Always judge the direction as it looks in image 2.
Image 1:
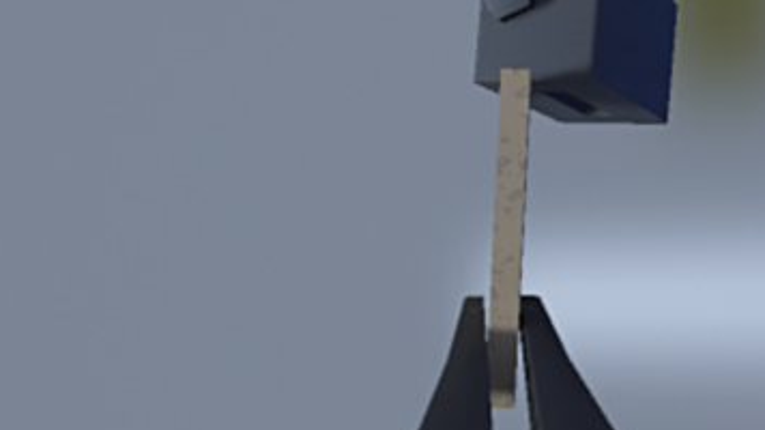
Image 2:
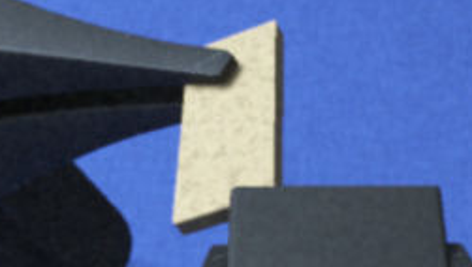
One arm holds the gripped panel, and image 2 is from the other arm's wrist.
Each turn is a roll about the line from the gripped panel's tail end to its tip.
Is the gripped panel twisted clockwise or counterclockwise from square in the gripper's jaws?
Clockwise

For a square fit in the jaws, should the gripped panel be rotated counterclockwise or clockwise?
Counterclockwise
